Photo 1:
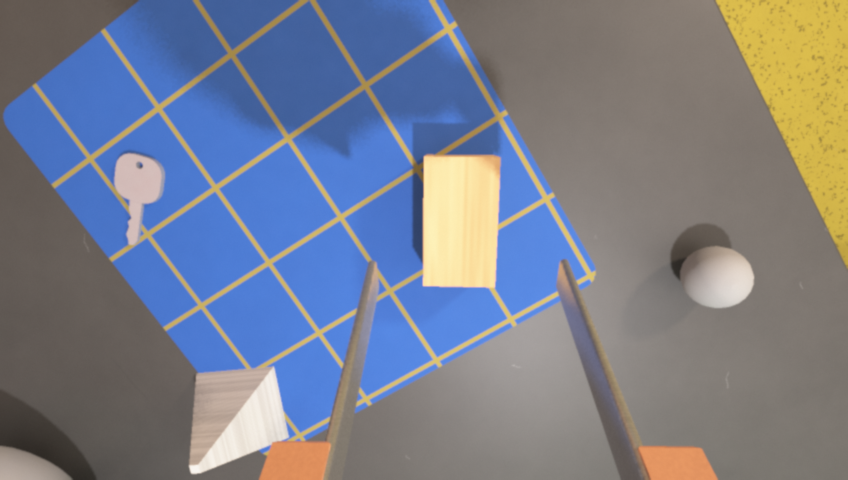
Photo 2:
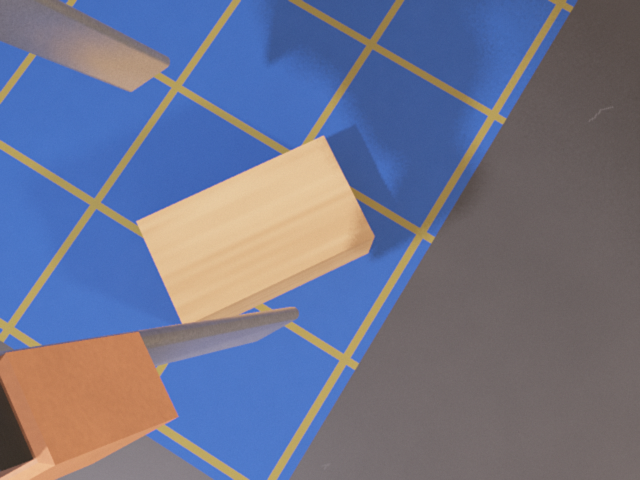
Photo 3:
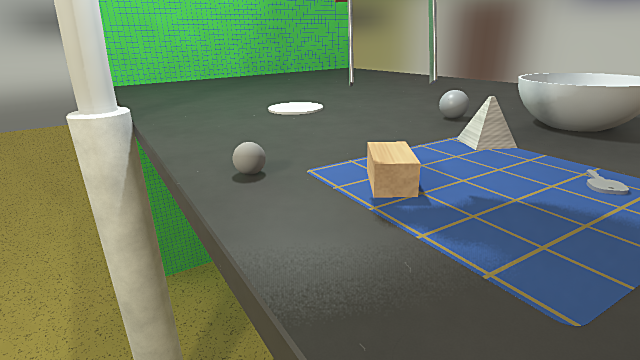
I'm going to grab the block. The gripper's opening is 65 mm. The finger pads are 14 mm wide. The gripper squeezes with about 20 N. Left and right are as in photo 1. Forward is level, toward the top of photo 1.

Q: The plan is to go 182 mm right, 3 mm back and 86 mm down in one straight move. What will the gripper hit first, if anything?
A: The ball
